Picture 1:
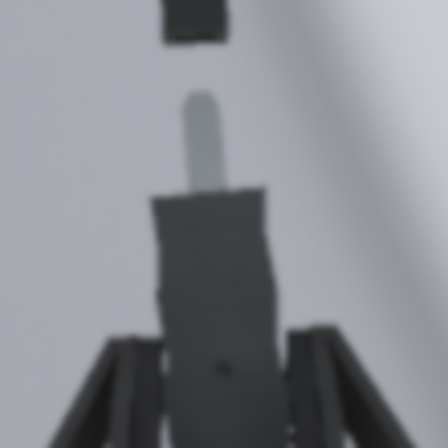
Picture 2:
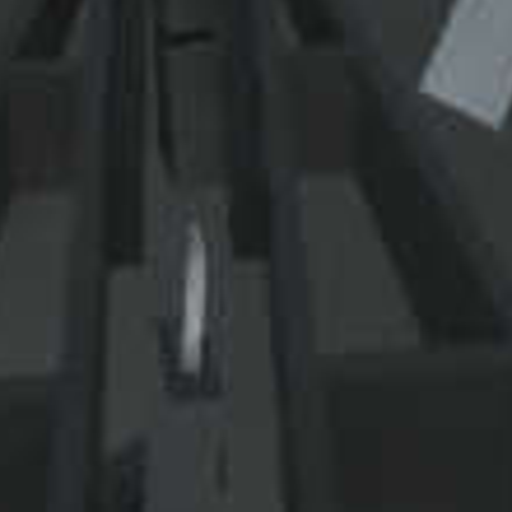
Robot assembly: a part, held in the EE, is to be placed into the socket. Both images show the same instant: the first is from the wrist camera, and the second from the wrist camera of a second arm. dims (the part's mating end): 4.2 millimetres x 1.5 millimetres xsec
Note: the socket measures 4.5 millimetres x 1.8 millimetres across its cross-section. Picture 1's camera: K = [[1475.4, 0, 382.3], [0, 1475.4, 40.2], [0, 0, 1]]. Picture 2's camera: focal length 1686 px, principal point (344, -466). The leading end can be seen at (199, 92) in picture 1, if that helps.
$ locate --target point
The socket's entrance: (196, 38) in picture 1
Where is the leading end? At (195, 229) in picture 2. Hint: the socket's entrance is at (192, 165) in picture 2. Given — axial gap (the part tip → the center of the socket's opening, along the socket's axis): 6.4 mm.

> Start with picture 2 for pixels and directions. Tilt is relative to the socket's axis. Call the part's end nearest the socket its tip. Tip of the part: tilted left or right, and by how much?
Right by 6°

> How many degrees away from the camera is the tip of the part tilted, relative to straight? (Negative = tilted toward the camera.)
2°

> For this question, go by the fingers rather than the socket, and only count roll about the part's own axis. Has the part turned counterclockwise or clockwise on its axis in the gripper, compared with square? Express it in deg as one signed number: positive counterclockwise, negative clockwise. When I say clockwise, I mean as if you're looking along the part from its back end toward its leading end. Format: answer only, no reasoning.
0
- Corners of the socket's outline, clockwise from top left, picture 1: (176, 36), (216, 34), (215, 40), (175, 41)
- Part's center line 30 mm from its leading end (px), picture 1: (222, 361)
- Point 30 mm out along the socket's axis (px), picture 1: (212, 306)
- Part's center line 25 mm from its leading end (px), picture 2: (180, 482)
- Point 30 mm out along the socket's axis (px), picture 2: (208, 461)
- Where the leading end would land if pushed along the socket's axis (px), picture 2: (192, 165)
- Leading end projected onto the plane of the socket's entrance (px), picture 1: (196, 38)
